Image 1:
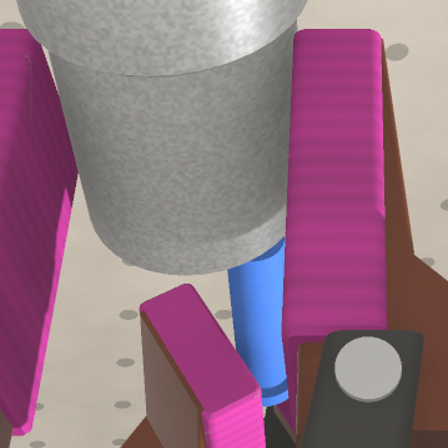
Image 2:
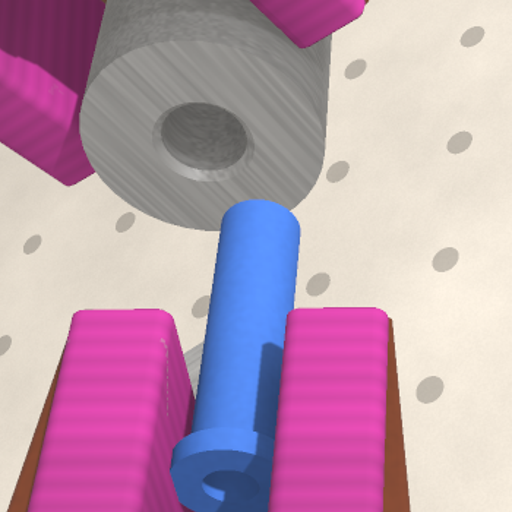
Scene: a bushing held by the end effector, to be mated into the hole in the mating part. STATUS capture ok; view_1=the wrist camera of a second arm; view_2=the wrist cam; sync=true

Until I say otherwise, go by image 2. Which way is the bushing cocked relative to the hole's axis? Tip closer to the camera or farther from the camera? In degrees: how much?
0°

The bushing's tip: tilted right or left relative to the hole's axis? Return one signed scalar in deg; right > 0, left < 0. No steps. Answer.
1

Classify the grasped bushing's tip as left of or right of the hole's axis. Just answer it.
Right
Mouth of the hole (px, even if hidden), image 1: (197, 191)
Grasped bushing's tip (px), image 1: (254, 238)
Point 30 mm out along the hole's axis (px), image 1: (221, 358)
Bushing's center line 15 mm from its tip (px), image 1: (260, 318)
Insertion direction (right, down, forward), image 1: [0.00, -0.72, -0.70]
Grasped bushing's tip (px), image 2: (260, 228)
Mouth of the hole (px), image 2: (203, 143)
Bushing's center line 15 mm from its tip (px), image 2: (245, 360)
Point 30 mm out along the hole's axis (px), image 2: (166, 396)
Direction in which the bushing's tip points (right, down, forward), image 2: [0.01, -0.80, 0.59]
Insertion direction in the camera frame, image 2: [-0.01, -0.80, 0.59]
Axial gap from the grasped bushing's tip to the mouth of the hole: 11.3 mm
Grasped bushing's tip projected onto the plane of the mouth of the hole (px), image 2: (269, 143)
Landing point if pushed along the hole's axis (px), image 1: (247, 168)
